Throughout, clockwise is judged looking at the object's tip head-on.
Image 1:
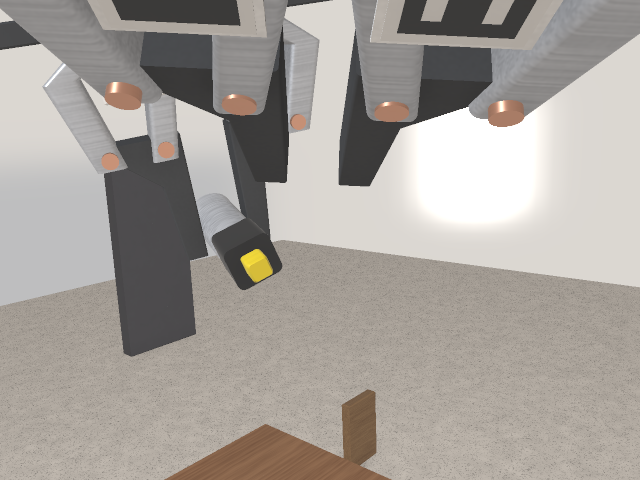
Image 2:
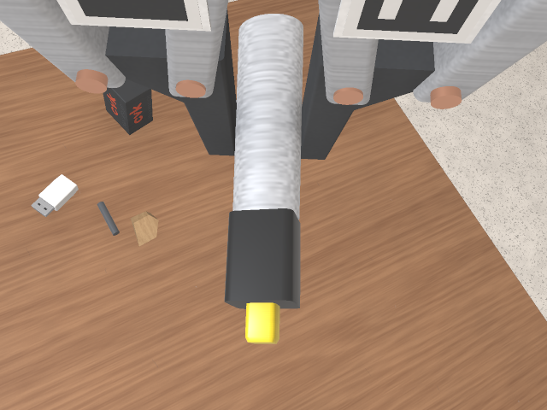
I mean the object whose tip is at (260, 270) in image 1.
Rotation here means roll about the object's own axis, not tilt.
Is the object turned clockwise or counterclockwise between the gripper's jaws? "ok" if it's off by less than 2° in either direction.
Counterclockwise
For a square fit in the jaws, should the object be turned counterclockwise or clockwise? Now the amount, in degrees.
14° clockwise
